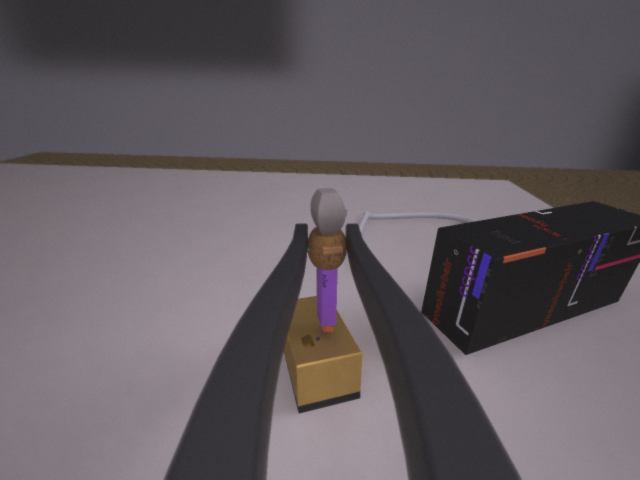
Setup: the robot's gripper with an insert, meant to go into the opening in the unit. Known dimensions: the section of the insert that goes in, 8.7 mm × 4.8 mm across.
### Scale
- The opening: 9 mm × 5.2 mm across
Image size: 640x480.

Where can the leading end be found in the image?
(326, 327)
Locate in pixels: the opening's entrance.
(307, 341)
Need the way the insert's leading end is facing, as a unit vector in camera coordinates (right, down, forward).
[0.00, 0.92, 0.40]
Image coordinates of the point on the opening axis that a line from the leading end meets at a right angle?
(307, 338)
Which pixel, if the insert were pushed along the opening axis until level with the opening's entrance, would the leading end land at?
(326, 329)
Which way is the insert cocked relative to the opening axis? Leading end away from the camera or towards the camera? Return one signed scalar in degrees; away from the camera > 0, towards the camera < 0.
+1.2
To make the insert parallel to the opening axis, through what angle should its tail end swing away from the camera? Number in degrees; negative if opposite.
+1.2
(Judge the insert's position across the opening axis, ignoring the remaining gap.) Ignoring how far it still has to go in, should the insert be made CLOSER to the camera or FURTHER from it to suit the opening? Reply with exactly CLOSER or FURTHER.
CLOSER
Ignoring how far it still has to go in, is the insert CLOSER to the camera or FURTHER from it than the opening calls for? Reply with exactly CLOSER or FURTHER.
FURTHER
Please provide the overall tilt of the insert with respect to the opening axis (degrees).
1.2°
